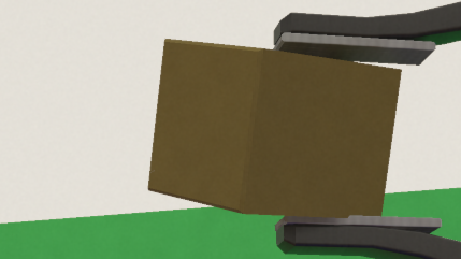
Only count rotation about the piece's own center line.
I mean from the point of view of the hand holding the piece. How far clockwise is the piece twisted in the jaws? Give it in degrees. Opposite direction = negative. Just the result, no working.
-18.4

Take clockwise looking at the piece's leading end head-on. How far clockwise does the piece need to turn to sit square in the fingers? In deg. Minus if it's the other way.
-18.4

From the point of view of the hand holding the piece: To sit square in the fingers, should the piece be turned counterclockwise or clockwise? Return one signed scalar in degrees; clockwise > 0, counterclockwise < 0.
+18.4
